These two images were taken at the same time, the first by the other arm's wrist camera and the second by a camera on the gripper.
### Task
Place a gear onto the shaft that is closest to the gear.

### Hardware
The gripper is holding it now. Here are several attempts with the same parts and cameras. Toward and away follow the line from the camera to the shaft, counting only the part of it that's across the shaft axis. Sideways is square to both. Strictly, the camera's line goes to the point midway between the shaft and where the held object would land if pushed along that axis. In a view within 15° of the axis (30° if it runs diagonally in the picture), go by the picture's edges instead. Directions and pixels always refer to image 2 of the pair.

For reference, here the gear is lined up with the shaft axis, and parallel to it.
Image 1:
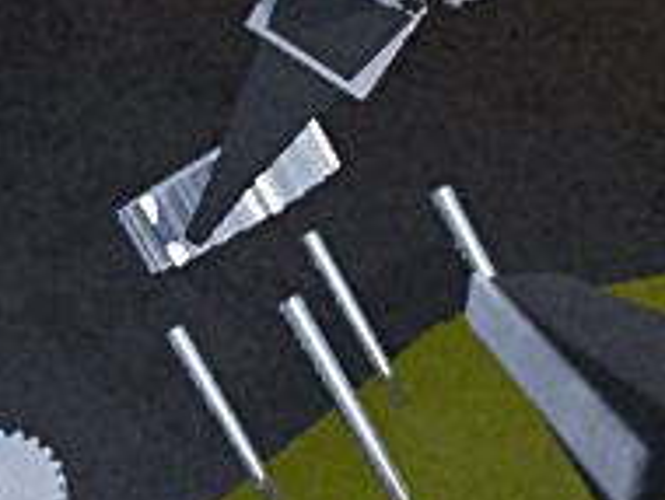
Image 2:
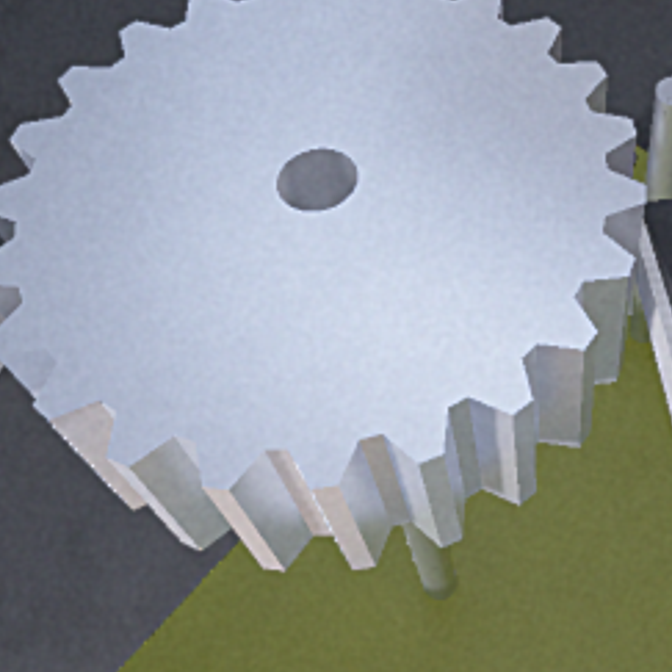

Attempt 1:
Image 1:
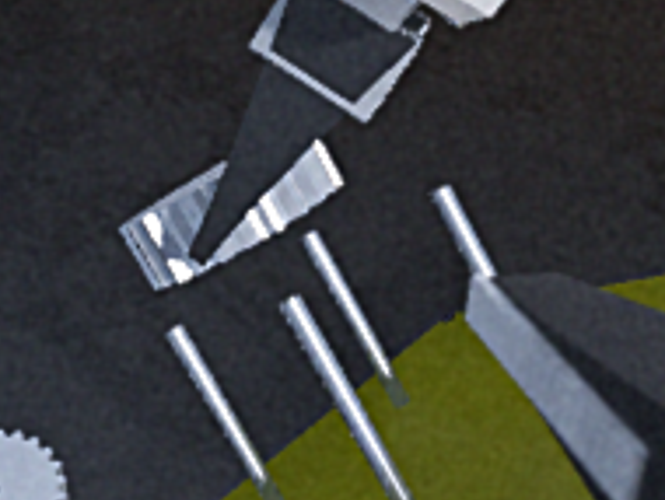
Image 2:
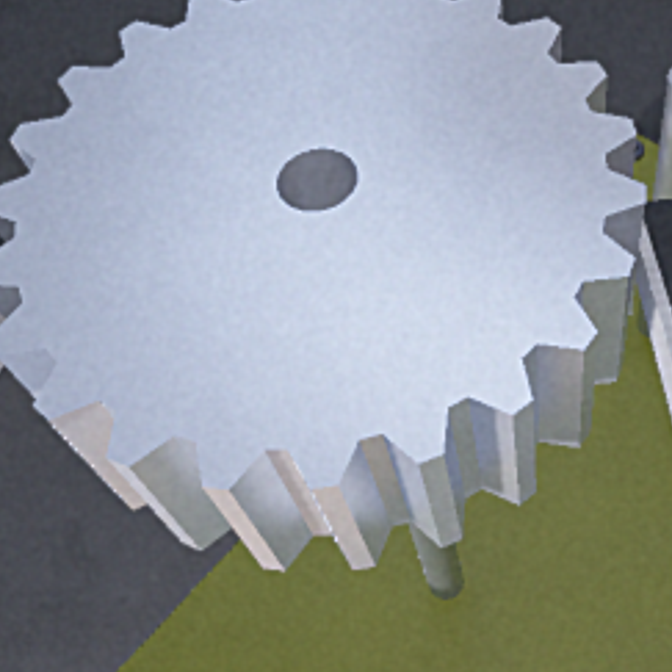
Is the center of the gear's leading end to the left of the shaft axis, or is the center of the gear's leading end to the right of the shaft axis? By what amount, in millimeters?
Left, 0.9 mm
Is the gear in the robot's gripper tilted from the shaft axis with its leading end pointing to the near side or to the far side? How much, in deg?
0°
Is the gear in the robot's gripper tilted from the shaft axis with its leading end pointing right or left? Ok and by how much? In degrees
0°

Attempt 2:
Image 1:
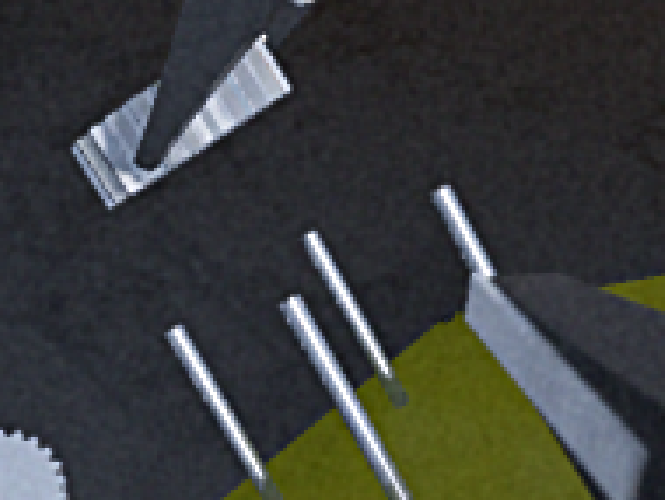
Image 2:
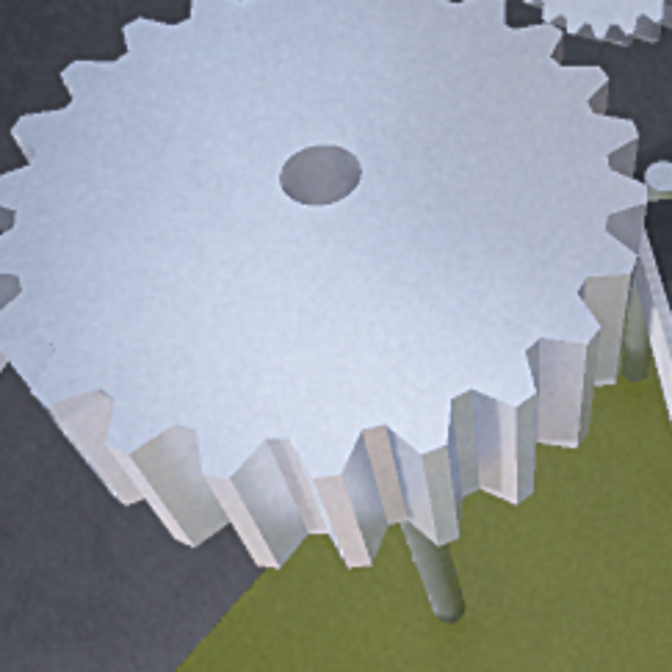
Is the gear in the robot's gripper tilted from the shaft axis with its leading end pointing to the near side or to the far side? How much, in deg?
Near side, 2°
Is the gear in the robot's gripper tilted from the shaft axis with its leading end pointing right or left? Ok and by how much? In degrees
Left, 2°

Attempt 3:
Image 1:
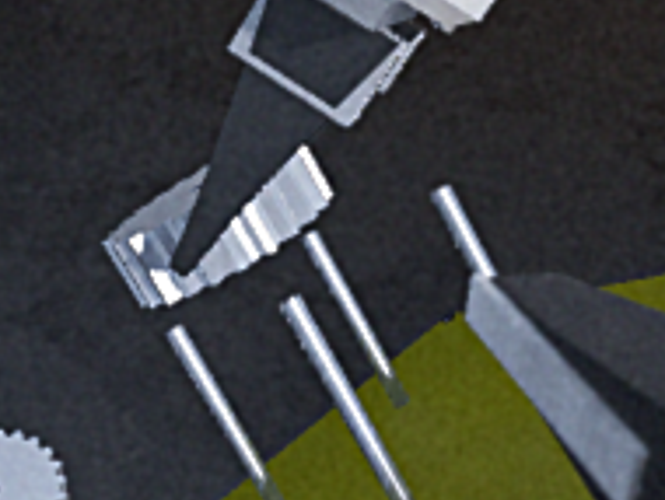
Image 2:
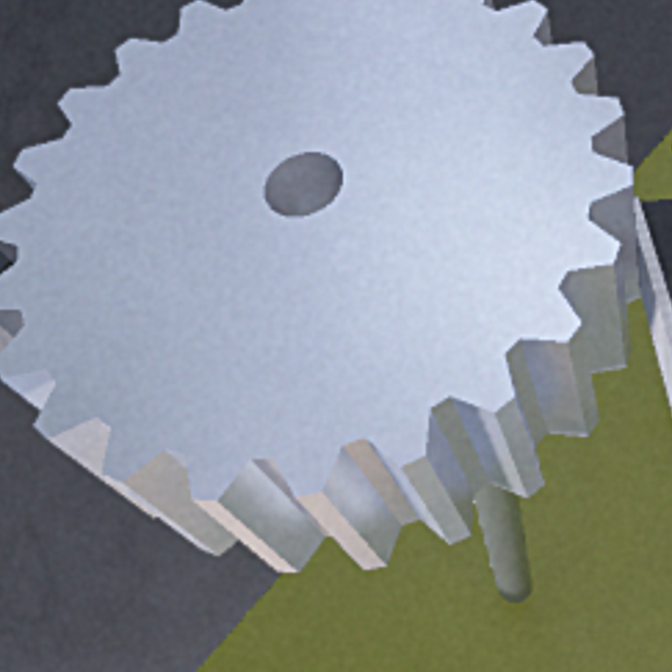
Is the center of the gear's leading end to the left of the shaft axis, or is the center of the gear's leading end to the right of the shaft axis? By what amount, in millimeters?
Left, 8.0 mm
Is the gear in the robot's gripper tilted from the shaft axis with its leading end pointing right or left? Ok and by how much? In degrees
Right, 5°

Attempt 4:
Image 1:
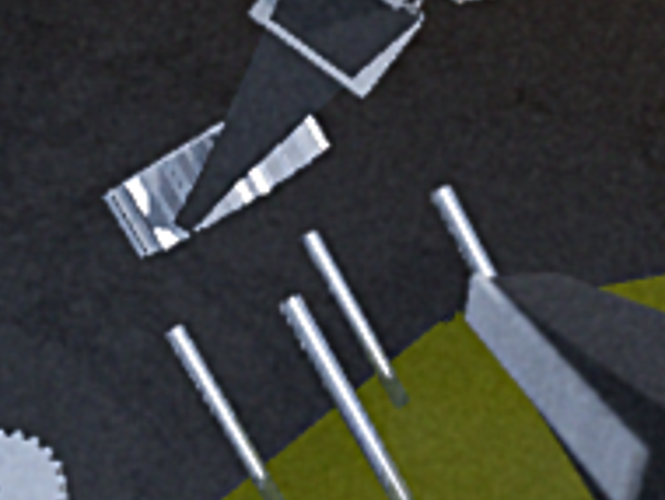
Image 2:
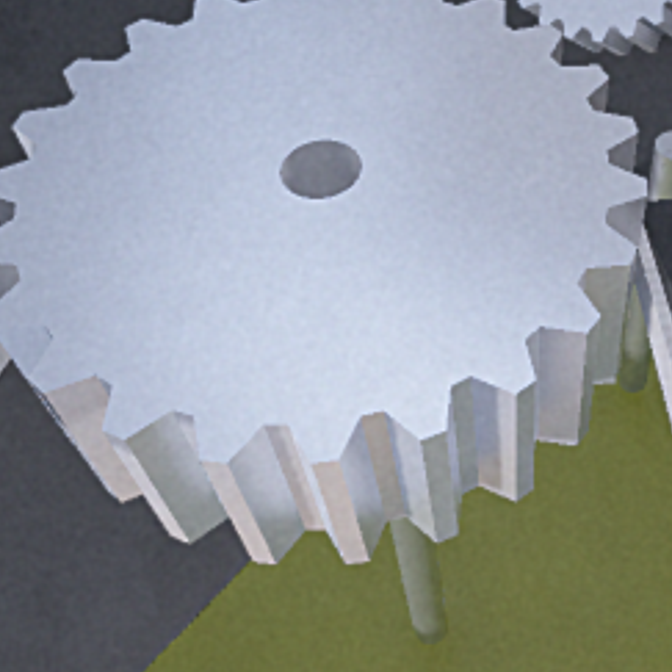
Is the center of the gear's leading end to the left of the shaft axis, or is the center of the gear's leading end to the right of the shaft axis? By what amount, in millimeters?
Left, 1.9 mm
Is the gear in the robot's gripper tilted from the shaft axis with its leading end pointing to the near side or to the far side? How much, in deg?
0°
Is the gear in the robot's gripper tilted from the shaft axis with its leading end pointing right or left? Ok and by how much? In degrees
0°

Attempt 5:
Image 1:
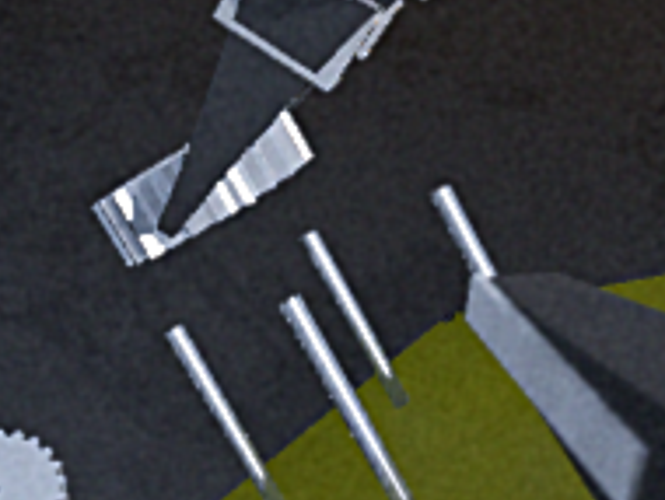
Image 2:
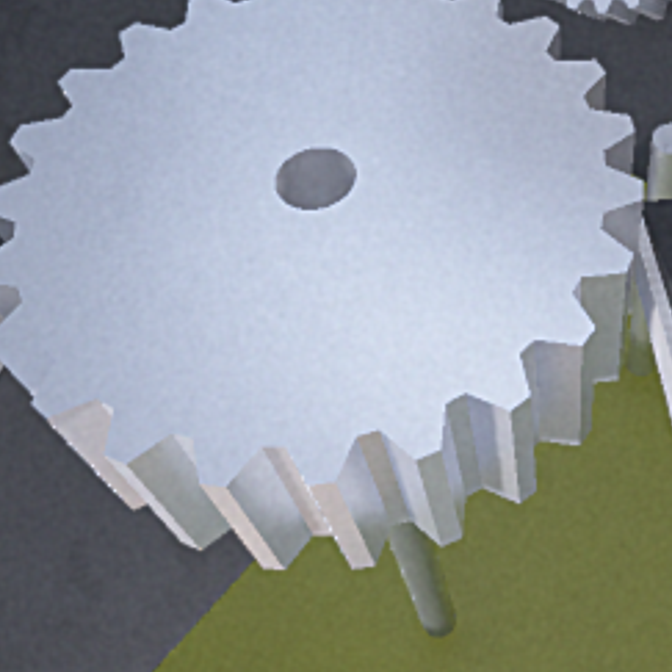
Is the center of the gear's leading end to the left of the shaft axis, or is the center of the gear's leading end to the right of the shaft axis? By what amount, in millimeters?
Right, 2.1 mm
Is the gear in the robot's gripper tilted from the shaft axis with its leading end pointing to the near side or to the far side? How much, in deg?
Near side, 1°
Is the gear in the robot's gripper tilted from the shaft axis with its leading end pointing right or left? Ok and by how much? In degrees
0°
